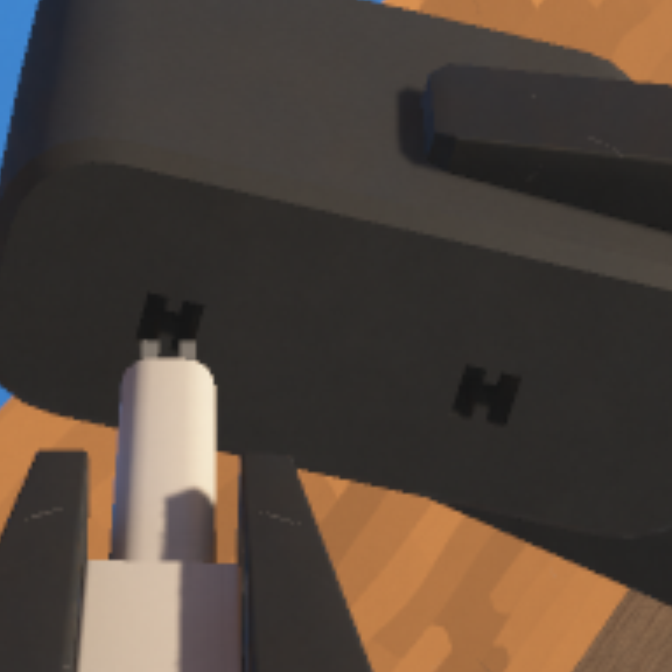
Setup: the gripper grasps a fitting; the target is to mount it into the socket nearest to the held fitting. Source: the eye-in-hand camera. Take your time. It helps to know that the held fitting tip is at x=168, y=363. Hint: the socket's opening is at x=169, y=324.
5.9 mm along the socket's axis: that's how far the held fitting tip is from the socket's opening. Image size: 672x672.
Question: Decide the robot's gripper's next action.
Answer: Twist the fitting 13° clockwise, as seen from its back end. Then push it straight in.
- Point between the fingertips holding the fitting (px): x=162, y=545
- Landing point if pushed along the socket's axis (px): x=169, y=322
